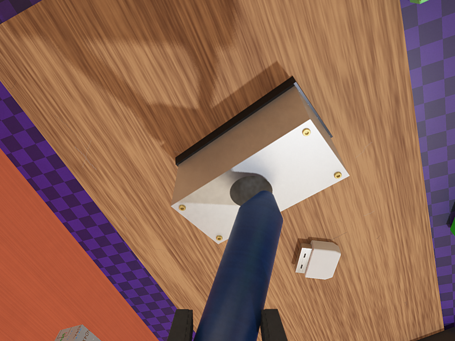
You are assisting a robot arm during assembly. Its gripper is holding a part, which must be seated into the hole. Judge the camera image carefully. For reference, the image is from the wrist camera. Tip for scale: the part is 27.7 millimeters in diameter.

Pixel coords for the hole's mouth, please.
(251, 192)

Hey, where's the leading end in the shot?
(266, 196)

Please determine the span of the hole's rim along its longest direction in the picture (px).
43 px

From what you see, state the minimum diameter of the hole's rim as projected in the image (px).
32 px

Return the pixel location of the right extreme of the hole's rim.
(272, 189)

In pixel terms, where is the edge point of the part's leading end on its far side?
(267, 201)

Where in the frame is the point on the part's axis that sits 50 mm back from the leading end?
(246, 266)

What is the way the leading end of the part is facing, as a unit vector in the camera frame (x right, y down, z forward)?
[0.29, -0.70, 0.65]

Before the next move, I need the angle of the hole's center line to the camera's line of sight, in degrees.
42 deg

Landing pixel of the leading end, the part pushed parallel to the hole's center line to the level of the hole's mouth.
(265, 191)

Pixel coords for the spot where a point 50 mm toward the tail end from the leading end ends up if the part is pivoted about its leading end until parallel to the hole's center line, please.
(276, 261)

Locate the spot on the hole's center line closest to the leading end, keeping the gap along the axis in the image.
(251, 196)

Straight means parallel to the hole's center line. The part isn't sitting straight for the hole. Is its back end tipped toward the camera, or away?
Away

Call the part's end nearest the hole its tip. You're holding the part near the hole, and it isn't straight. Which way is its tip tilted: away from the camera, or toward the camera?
toward

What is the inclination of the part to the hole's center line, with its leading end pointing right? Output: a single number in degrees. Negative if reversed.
+19

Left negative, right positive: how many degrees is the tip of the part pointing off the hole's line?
19°

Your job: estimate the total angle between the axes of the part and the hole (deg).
20 deg
